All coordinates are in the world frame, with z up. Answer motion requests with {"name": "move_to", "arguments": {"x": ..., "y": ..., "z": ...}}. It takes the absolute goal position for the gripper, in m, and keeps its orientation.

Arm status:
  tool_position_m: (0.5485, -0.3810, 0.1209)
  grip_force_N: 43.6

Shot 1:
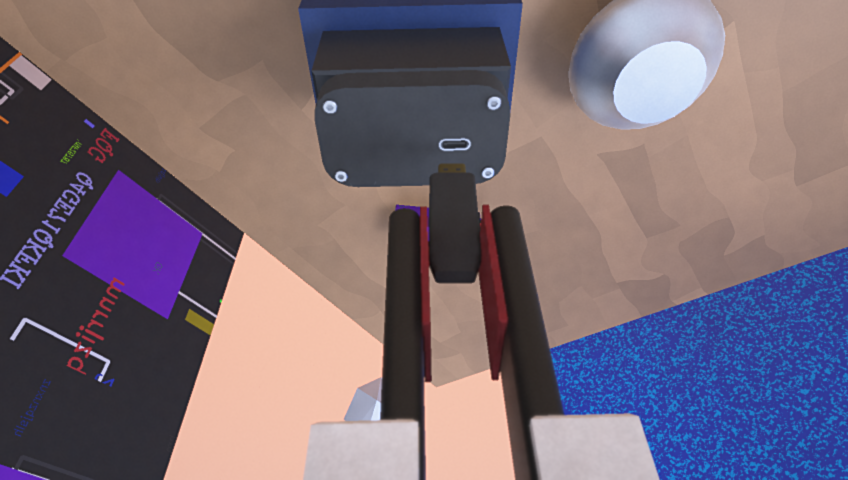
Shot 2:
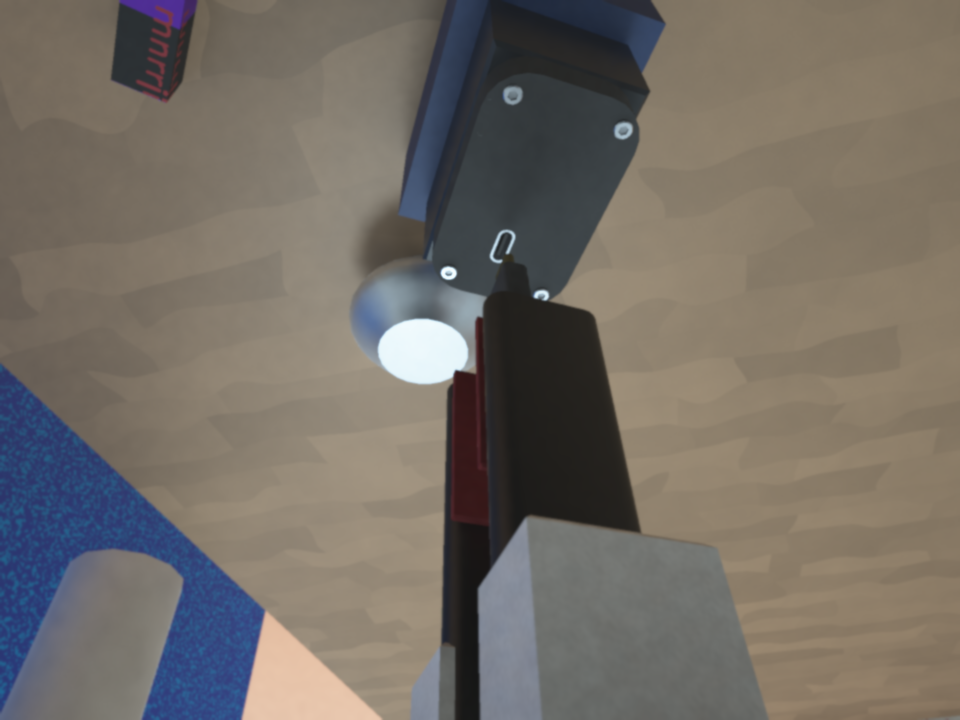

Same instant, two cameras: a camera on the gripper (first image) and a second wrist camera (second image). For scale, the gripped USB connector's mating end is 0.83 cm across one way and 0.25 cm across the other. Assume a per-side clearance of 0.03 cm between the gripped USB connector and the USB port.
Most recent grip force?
43.6 N
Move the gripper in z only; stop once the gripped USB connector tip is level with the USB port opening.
{"name": "move_to", "arguments": {"x": 0.5485, "y": -0.3810, "z": 0.1102}}
